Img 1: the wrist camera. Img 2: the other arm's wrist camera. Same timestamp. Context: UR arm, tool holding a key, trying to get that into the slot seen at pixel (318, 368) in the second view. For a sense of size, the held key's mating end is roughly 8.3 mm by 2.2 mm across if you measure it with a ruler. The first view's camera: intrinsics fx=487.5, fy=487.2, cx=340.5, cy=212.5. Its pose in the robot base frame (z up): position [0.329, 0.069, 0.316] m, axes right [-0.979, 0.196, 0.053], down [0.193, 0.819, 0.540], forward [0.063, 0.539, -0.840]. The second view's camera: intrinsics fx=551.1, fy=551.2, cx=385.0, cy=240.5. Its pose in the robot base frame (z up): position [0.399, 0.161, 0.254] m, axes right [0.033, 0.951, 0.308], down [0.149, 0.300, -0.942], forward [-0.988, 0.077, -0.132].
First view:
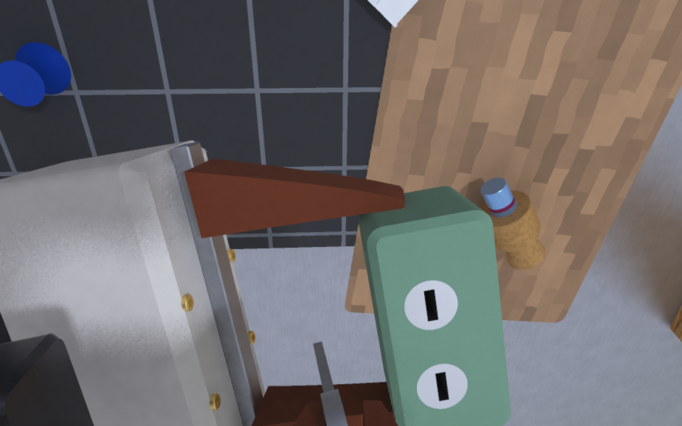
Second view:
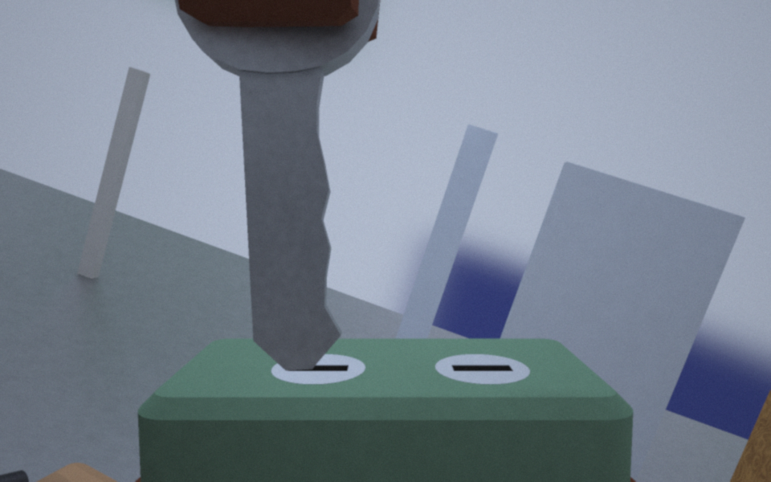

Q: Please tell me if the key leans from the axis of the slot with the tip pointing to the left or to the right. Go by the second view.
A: right
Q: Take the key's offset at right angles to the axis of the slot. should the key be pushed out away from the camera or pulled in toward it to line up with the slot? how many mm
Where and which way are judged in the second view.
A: pushed out away from the camera, 30.5 mm
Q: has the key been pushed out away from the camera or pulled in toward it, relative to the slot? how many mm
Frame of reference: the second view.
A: pulled in toward the camera, 30.5 mm
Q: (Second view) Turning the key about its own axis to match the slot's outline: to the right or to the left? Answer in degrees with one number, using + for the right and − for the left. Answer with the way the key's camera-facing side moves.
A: -1
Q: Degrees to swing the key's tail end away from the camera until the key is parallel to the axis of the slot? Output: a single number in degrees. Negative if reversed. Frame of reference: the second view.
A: -7
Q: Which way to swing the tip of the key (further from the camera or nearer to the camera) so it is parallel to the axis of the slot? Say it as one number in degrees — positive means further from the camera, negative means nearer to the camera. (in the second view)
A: +7
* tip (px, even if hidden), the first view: (319, 352)
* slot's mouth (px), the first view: (431, 305)
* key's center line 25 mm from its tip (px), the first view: (333, 409)
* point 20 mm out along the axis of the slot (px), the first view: (451, 343)
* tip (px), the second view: (300, 367)
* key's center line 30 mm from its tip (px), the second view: (283, 61)
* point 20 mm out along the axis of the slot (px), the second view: (317, 238)
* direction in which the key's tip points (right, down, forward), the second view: [0.06, 1.00, -0.02]
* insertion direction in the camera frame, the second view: [0.00, 1.00, 0.09]
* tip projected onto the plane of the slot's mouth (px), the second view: (301, 467)
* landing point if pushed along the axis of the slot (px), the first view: (319, 332)
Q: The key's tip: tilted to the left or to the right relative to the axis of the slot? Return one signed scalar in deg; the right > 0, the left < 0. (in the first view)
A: -7
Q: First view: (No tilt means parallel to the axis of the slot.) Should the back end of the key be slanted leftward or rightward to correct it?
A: It should be slanted leftward.
